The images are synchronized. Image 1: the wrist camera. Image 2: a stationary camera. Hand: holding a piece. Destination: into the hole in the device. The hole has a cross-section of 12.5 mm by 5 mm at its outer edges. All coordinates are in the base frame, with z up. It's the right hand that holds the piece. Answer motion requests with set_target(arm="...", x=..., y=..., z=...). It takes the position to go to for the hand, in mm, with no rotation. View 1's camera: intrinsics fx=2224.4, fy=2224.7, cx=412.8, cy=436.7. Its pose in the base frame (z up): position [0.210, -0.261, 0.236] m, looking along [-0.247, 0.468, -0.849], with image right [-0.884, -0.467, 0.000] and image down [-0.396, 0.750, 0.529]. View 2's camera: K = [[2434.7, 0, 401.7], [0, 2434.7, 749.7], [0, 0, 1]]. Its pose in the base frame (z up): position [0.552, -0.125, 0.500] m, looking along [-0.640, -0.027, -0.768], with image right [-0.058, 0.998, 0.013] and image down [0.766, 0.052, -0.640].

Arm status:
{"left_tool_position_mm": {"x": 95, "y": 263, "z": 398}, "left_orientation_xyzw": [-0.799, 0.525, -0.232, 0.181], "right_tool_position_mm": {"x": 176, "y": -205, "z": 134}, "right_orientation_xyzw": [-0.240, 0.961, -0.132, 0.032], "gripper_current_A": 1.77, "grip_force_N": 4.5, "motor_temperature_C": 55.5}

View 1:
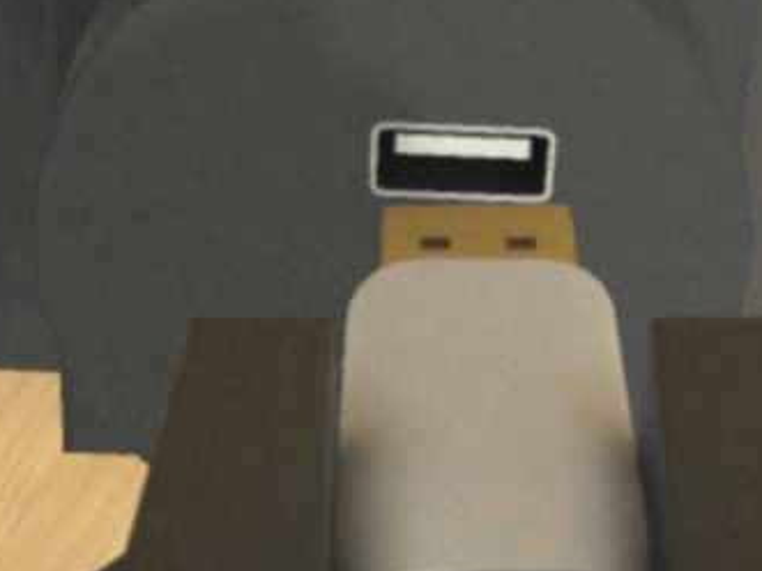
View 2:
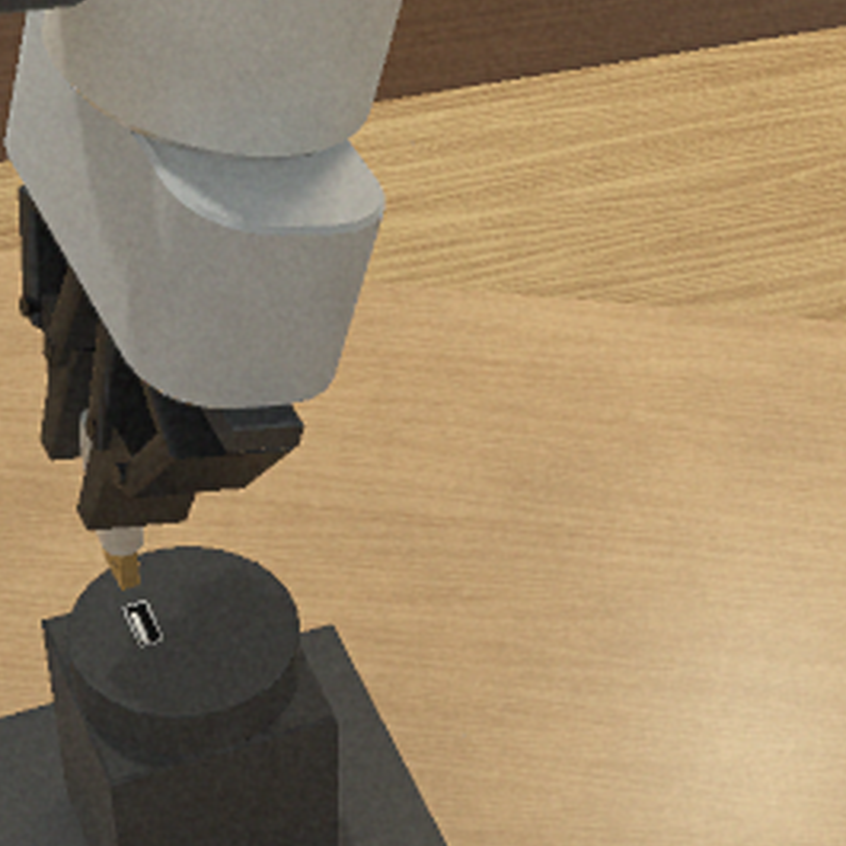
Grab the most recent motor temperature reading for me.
55.5 C
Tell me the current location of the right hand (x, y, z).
{"x": 176, "y": -205, "z": 134}
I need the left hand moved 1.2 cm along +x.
set_target(arm="left", x=107, y=263, z=398)
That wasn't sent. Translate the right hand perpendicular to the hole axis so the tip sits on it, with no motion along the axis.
set_target(arm="right", x=175, y=-202, z=134)
